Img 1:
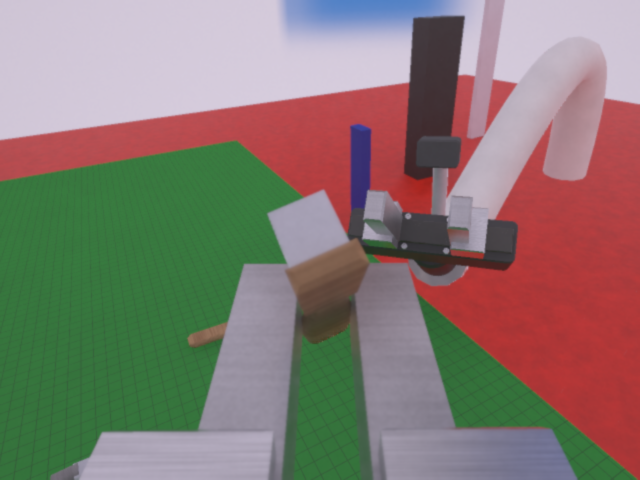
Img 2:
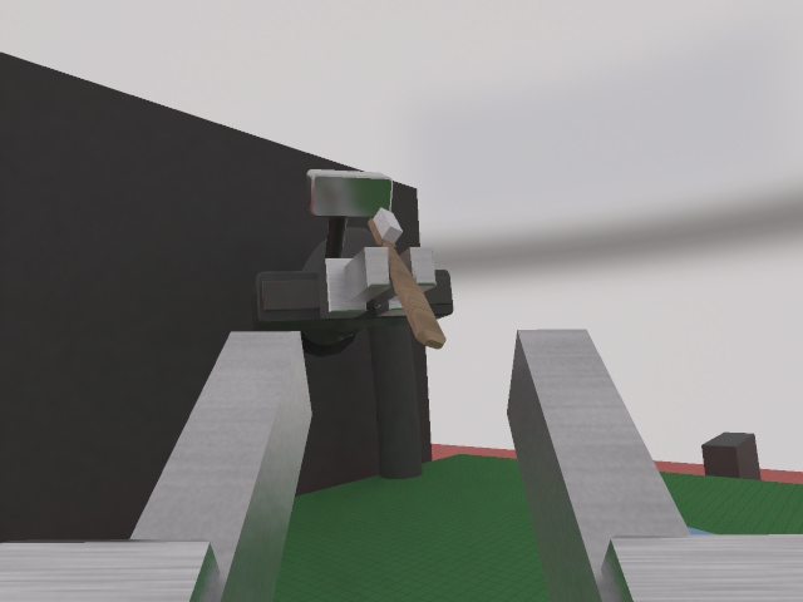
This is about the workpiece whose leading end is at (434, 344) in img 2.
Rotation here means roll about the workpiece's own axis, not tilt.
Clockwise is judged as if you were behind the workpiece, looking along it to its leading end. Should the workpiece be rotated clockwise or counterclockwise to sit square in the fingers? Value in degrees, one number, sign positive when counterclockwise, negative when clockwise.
-24

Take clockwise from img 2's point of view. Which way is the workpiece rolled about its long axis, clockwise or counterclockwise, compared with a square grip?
clockwise
